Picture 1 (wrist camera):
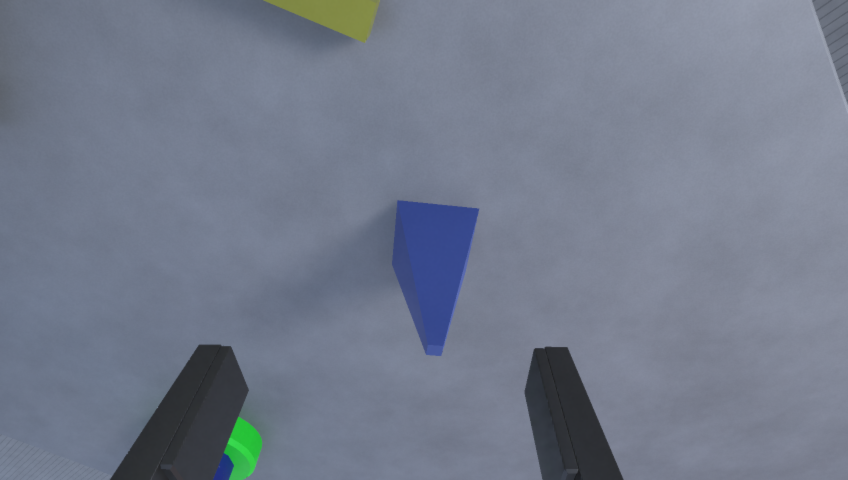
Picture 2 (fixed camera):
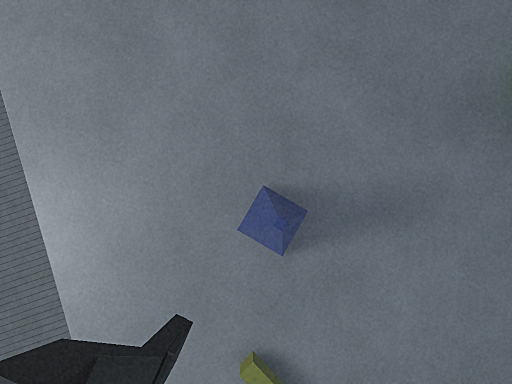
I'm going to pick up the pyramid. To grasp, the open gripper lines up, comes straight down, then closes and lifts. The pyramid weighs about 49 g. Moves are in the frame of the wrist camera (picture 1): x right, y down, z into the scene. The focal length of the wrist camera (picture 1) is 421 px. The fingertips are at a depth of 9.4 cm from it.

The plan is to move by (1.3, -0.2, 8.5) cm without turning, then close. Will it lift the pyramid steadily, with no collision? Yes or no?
Yes

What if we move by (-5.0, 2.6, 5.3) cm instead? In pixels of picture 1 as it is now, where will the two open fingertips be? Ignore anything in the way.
(164, 398) and (347, 399)

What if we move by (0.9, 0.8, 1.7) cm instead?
(305, 377) and (548, 379)

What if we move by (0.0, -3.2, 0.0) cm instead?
(241, 223) and (528, 223)

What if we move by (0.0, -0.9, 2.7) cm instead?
(280, 307) and (503, 308)
